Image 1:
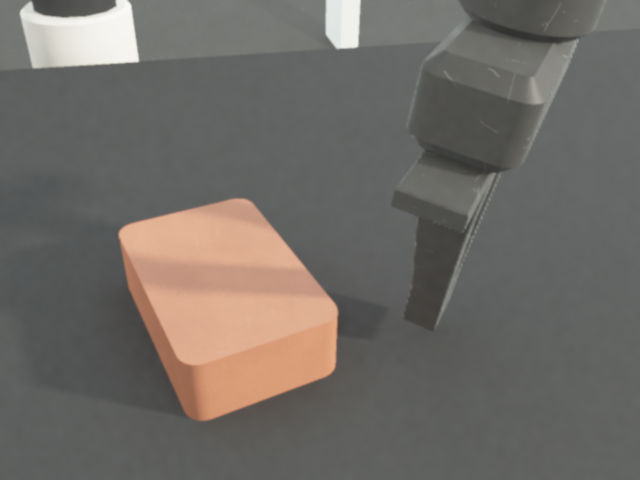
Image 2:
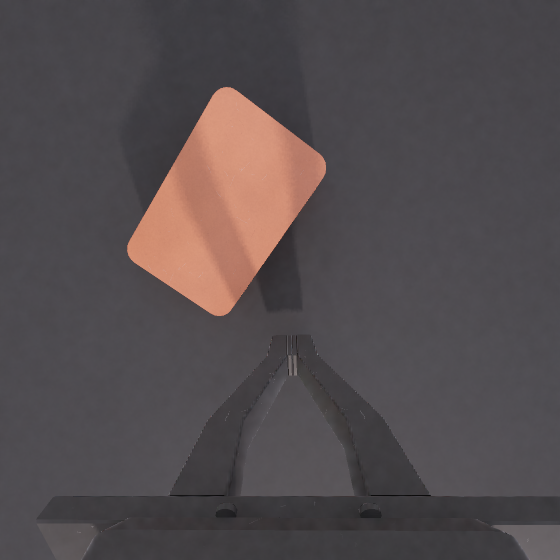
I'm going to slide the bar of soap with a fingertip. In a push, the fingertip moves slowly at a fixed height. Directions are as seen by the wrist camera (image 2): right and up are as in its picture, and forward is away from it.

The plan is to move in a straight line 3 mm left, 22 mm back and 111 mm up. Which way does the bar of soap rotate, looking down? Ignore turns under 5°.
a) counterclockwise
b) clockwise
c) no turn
a

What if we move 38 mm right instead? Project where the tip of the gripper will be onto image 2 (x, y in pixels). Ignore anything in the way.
(356, 344)
